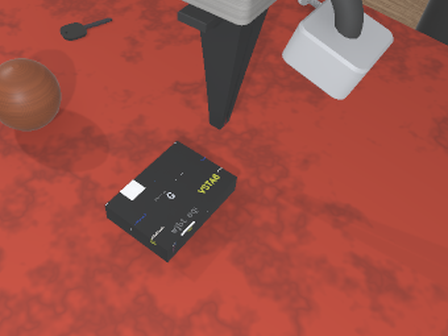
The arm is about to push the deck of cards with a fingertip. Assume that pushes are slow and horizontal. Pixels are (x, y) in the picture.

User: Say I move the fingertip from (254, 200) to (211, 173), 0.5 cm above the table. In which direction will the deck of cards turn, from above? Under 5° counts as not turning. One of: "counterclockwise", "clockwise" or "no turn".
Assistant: counterclockwise

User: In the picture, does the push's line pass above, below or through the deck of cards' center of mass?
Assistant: Above it
